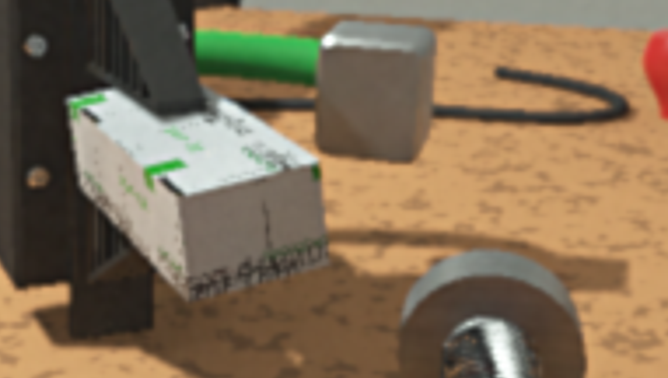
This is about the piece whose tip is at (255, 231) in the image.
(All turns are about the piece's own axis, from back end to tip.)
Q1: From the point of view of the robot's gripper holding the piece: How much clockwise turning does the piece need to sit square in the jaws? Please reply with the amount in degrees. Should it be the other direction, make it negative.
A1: -8
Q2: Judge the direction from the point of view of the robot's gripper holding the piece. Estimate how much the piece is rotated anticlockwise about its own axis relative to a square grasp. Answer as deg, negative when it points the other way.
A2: -8
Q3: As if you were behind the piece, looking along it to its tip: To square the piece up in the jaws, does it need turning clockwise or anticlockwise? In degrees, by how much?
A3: anticlockwise, 8 degrees
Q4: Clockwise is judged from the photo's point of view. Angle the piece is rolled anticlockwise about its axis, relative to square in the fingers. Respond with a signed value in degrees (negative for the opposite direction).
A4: 8
